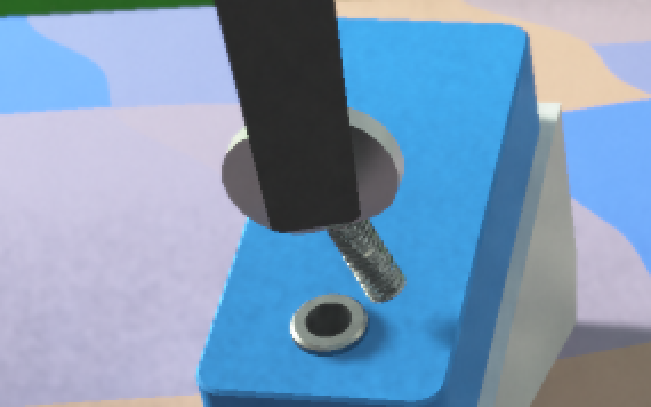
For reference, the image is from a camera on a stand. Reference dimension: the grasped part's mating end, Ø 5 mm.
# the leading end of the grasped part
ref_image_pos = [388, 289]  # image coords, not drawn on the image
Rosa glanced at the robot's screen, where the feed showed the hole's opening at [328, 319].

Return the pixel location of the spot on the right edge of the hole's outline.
[351, 315]
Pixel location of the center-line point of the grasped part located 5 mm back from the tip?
[368, 258]
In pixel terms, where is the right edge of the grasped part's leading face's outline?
[406, 280]
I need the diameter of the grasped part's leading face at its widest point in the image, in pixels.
41
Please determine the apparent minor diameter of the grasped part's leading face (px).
22
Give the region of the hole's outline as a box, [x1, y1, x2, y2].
[305, 302, 352, 337]
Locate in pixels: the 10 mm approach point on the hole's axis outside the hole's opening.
[315, 259]
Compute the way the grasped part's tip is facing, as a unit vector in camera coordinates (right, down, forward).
[0.41, 0.73, 0.55]
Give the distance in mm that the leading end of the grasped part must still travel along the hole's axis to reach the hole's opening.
2 mm
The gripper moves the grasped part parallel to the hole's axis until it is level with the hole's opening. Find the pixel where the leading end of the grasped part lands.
[390, 304]
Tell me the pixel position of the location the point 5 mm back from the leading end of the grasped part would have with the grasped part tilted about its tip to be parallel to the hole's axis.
[382, 259]
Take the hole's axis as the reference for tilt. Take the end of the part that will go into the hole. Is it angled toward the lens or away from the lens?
Toward the lens
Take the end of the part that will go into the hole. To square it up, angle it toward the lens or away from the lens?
Away from the lens
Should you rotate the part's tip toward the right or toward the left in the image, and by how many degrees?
Toward the left, 18°
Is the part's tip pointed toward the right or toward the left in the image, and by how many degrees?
Toward the right, 18°
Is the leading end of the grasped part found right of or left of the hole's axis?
right
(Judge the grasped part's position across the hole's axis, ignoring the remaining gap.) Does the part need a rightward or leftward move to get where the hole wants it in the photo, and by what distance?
Leftward, 7 mm
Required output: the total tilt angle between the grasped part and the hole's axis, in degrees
21
